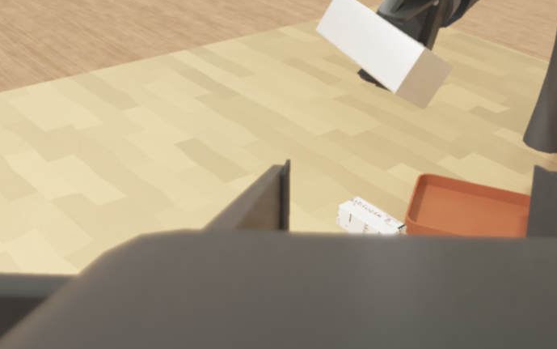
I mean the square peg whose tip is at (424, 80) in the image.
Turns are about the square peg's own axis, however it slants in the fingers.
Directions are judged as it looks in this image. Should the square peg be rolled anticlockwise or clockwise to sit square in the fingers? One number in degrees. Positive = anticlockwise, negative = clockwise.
22

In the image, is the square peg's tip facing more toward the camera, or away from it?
Toward

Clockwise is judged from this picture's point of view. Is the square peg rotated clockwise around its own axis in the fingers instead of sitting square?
Yes

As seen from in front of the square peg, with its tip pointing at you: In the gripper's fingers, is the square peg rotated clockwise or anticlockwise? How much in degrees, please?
Clockwise, 22°
